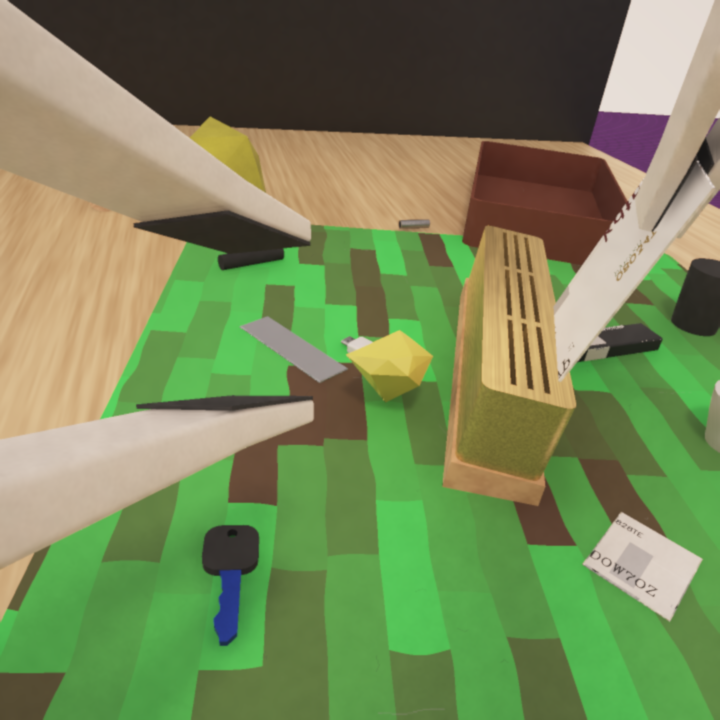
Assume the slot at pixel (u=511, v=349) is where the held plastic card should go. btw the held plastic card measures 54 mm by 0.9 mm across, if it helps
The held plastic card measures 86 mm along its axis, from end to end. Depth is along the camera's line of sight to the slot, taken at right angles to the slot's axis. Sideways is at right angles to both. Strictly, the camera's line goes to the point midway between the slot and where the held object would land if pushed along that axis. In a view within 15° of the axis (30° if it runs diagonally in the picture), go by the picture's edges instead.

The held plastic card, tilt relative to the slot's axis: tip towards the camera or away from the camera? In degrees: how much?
4 degrees away
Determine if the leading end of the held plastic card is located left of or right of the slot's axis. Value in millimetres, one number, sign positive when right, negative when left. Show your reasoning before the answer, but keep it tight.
Tip at x=556, y=341, slot at x=511, y=349
Gap along the axis ≈ 9.5 mm
Pushed straight in, it lands at x=548, y=359
Its miss has a component of 38.2 px right
Scale that way ≈ 2.38 px/mm
Offset = 38.2 / 2.38 = 16.1 mm
Answer: +16.1
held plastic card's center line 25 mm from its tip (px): x=590, y=296
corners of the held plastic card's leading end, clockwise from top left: x=553, y=308, x=555, y=309, x=560, y=380, x=558, y=379
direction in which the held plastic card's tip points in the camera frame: [-0.32, 0.69, 0.65]
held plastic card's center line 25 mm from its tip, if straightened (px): x=579, y=289
